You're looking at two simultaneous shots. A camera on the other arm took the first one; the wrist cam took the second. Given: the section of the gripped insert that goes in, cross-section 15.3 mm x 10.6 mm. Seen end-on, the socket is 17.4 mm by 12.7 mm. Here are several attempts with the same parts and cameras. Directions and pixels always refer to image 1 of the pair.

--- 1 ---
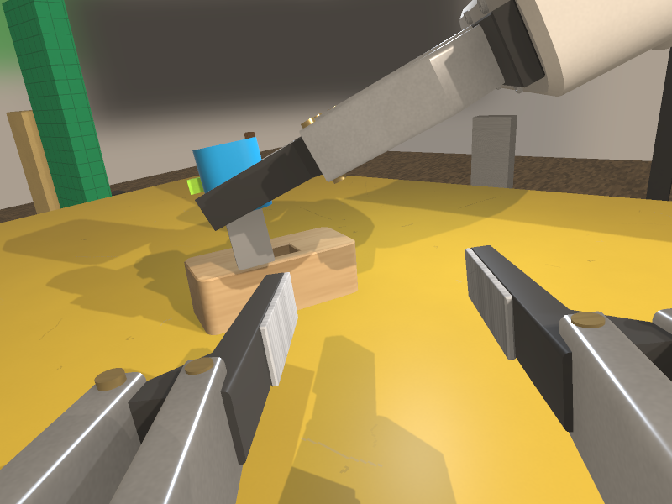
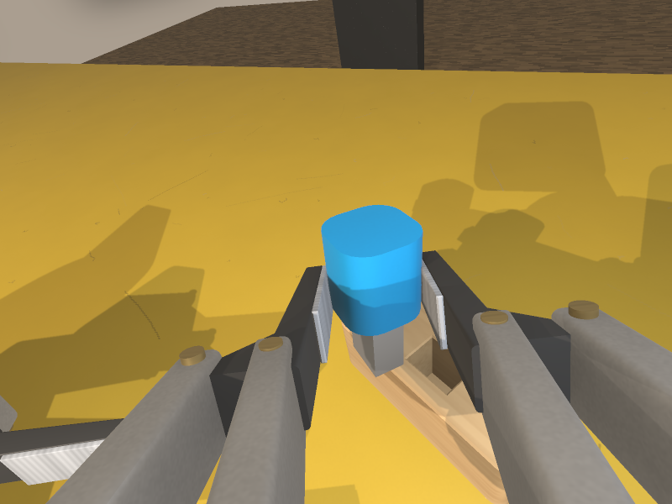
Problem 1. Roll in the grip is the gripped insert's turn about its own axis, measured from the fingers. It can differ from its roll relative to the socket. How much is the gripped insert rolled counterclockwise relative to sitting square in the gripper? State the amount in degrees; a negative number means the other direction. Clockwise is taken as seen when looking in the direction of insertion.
+25
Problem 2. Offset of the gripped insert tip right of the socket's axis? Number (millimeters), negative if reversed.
-9.7
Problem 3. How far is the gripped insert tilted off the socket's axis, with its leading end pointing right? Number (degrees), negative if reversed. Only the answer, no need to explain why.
+7
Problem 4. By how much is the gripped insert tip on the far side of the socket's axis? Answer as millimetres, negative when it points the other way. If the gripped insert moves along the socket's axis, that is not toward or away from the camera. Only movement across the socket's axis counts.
-17.6
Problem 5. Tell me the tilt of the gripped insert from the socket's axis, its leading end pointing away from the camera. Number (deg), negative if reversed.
-6
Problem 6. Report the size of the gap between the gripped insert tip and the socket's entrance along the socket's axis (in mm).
2.2 mm

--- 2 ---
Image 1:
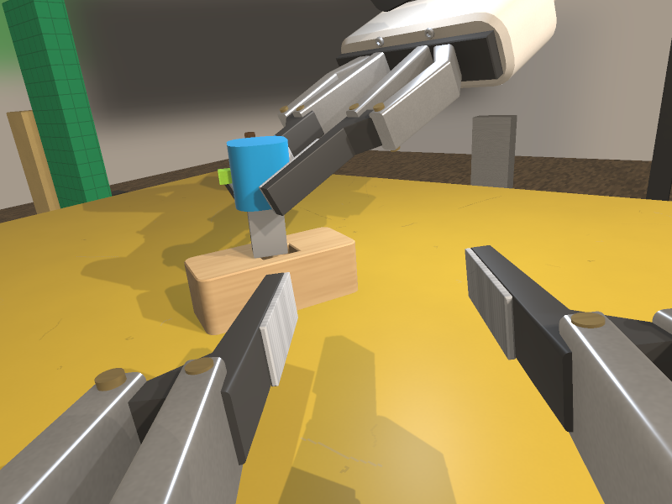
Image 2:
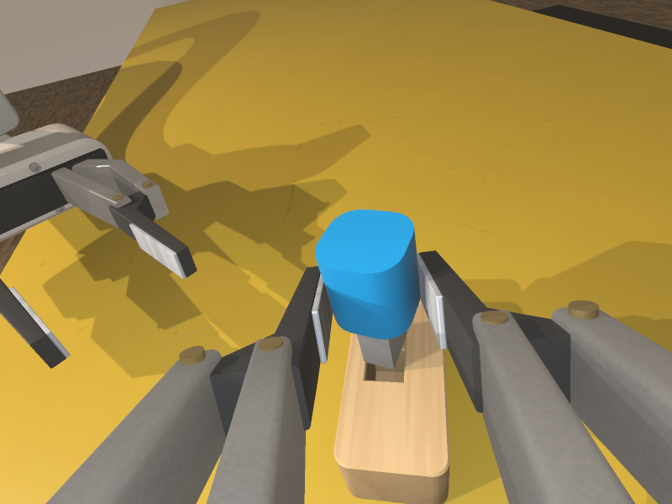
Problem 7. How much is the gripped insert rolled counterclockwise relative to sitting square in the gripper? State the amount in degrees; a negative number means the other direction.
-25
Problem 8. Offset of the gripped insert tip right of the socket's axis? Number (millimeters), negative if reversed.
-3.1
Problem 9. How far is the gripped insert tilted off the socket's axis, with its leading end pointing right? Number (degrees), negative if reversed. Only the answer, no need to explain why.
-1
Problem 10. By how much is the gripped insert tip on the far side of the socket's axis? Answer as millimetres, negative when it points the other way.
-1.0
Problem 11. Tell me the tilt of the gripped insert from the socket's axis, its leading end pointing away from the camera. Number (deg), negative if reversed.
+2
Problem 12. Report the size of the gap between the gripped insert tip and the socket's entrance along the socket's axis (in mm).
0.4 mm

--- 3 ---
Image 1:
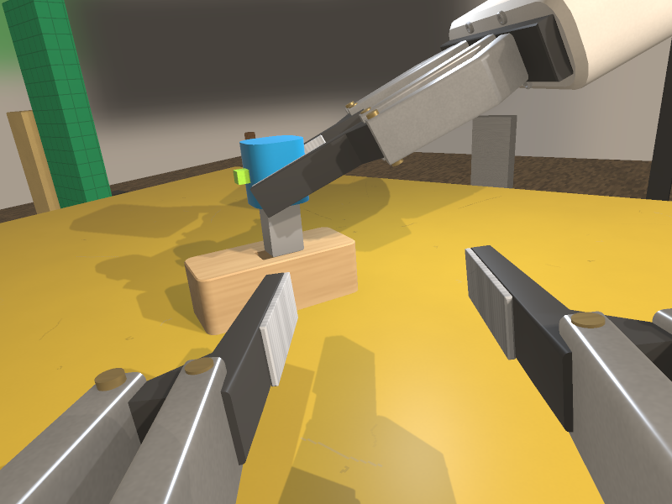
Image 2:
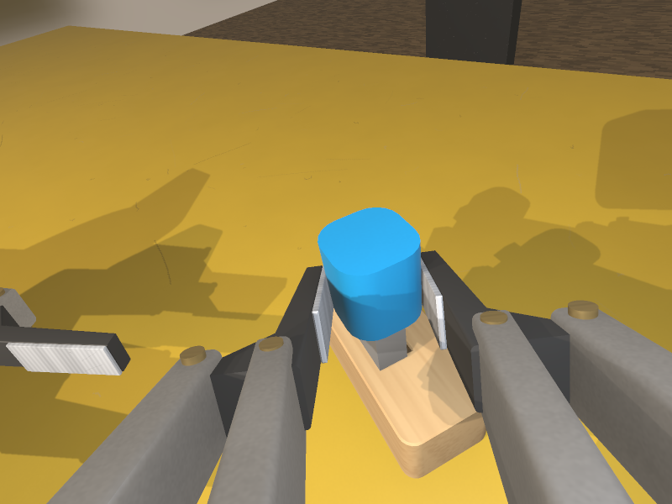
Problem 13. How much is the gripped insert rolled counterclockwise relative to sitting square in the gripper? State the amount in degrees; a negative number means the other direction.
+24
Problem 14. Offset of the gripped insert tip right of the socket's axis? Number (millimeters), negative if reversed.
+3.5
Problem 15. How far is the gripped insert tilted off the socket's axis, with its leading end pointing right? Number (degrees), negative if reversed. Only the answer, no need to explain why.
0
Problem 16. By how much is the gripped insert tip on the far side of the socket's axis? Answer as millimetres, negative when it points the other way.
-0.8
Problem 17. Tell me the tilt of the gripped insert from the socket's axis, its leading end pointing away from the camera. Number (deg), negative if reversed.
0
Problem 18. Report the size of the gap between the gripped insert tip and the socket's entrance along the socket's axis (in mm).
0.2 mm

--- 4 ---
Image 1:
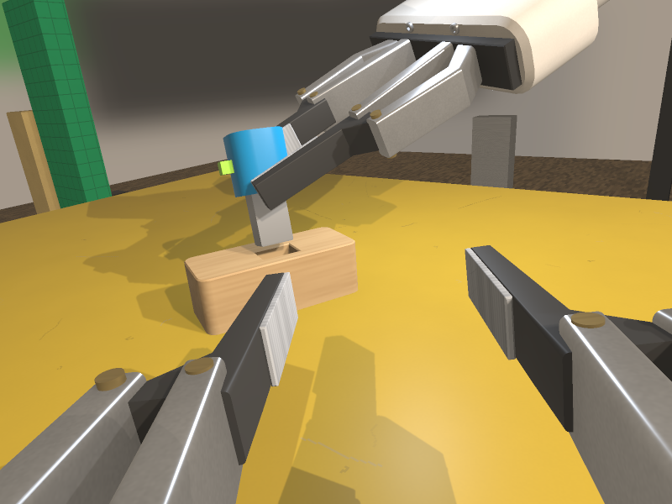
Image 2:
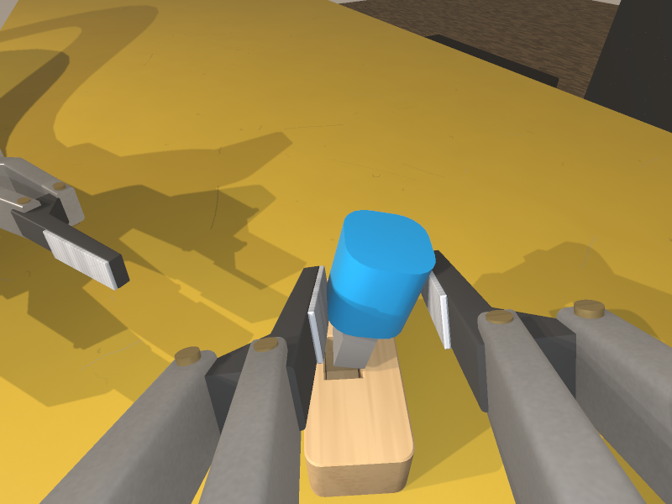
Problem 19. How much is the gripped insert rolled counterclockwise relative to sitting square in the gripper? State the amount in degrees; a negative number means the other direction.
0
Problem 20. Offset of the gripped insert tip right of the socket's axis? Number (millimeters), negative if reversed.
-0.6
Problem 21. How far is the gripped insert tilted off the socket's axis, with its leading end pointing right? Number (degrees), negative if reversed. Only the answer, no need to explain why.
+4
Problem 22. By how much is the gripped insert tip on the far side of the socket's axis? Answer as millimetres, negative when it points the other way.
+1.6
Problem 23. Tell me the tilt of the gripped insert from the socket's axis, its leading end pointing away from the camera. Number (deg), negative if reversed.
-12
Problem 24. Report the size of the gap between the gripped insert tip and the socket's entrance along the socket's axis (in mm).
3.6 mm

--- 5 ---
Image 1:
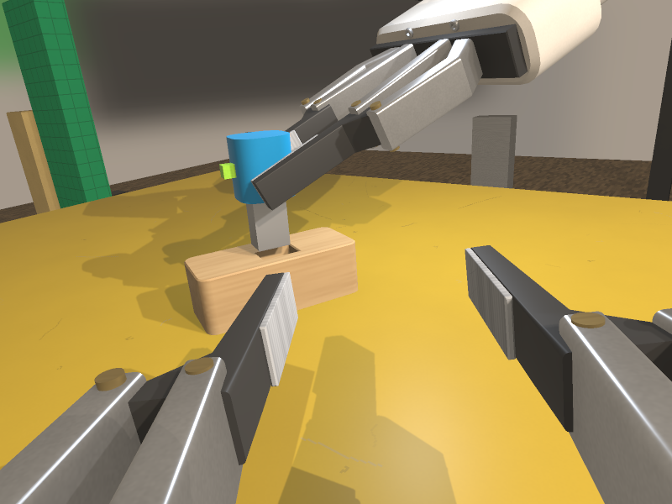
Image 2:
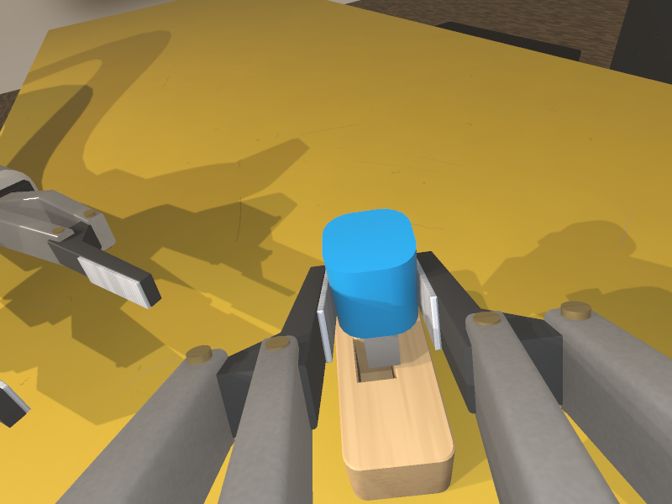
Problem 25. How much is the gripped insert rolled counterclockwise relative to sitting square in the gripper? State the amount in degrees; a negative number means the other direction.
0
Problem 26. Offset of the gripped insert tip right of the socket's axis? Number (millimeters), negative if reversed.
-2.3
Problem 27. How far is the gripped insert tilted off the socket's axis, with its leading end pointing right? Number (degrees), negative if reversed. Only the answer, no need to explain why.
-1
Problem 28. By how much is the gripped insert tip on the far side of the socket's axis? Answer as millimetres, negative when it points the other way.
+2.6
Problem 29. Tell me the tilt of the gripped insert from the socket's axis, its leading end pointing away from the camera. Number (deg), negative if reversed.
+1
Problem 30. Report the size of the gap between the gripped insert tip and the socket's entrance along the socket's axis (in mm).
2.5 mm

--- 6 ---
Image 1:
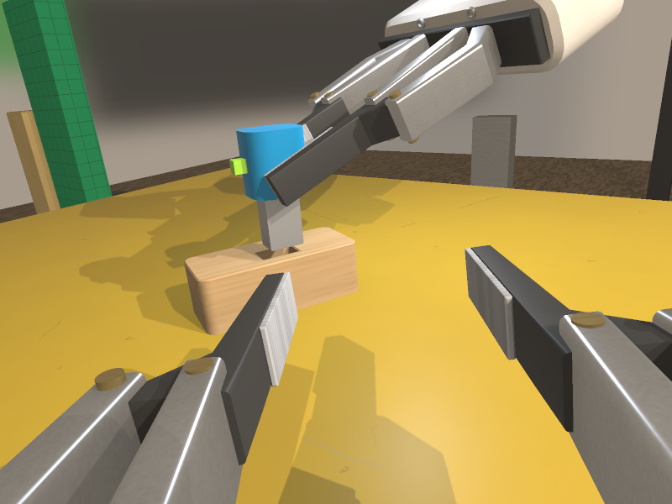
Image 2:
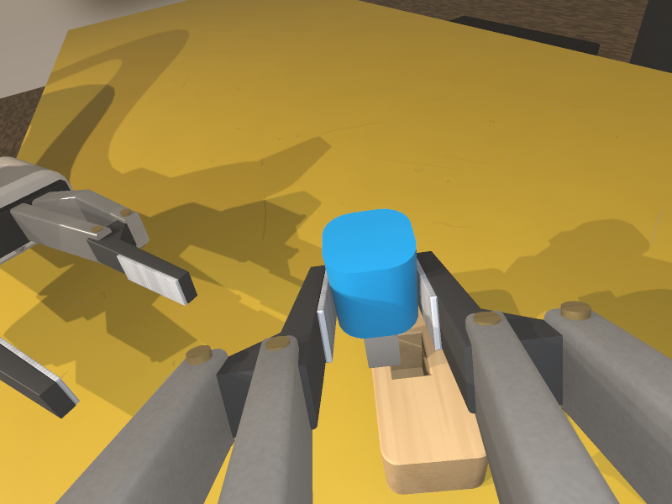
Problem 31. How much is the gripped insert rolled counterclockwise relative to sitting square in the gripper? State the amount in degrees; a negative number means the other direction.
0
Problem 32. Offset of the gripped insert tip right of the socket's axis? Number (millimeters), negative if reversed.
+3.2
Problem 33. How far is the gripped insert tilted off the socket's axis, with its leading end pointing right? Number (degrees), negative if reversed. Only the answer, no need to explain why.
0
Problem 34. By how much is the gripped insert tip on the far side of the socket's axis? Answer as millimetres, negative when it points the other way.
-8.1
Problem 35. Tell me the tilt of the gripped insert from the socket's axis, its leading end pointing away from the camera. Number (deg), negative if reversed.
0
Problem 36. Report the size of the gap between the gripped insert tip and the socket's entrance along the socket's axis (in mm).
5.7 mm
